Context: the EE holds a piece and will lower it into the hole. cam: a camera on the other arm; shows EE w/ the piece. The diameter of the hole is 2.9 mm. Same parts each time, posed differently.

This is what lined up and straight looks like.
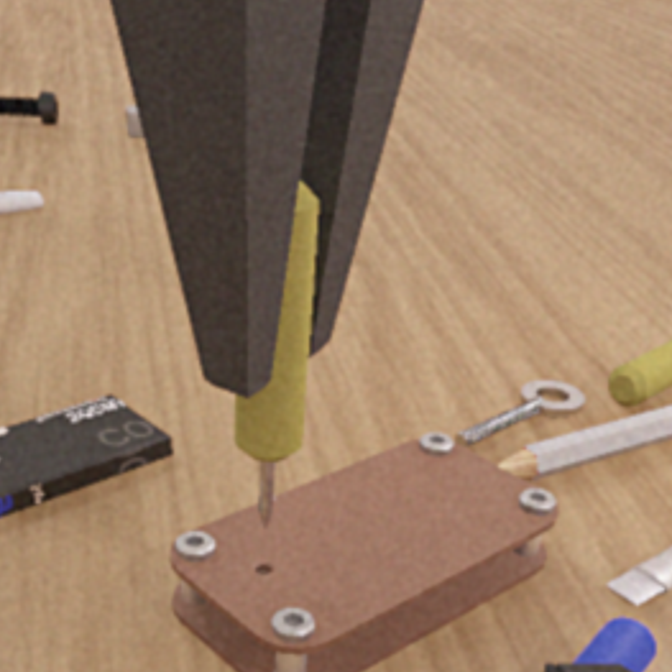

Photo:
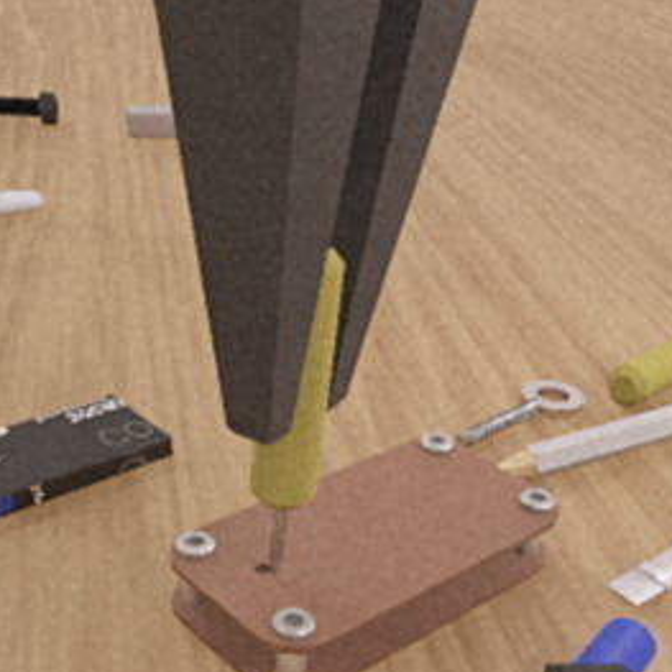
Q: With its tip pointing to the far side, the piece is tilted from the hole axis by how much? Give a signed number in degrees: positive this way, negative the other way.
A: -4.4
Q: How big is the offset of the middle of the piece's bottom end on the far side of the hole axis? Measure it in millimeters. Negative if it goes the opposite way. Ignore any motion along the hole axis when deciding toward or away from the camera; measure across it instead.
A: -2.6
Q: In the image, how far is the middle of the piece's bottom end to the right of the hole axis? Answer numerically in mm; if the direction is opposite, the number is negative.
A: 1.8

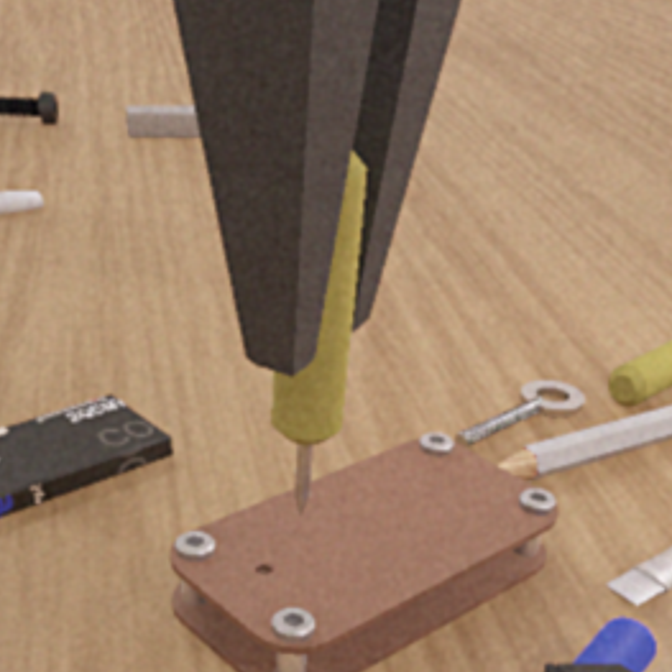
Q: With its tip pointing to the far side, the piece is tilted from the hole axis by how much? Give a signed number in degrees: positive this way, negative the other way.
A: 0.0
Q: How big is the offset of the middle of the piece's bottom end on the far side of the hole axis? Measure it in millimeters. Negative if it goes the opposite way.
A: -3.4
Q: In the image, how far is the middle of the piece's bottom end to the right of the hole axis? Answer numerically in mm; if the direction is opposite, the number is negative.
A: 5.7
